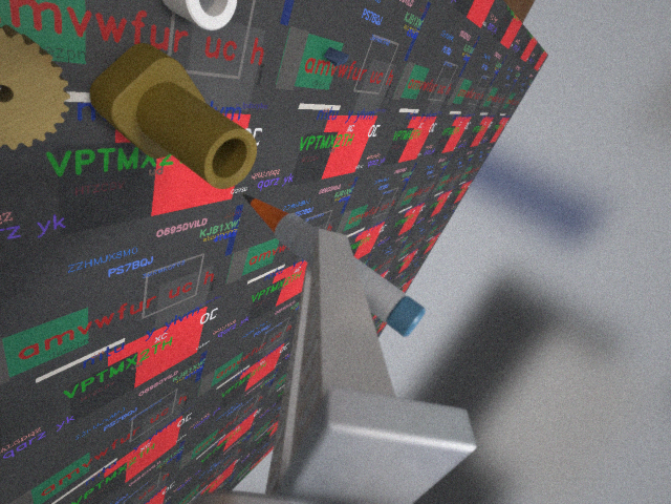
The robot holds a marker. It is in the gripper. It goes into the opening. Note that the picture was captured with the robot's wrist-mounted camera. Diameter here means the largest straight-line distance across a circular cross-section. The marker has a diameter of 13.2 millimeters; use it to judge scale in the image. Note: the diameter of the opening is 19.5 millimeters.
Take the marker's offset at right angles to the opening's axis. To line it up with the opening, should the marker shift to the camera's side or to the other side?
the camera's side
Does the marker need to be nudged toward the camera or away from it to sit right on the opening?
Toward it
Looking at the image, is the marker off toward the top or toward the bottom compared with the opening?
It's off toward the bottom of the image.
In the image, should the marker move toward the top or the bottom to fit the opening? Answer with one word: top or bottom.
top
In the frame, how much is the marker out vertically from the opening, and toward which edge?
10 mm, toward the bottom edge
